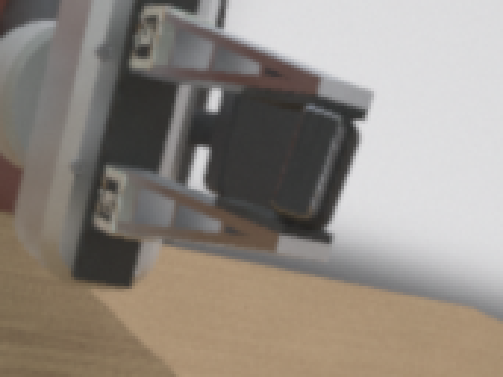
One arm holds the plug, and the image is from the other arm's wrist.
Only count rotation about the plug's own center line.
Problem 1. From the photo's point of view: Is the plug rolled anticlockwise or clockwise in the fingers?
Clockwise
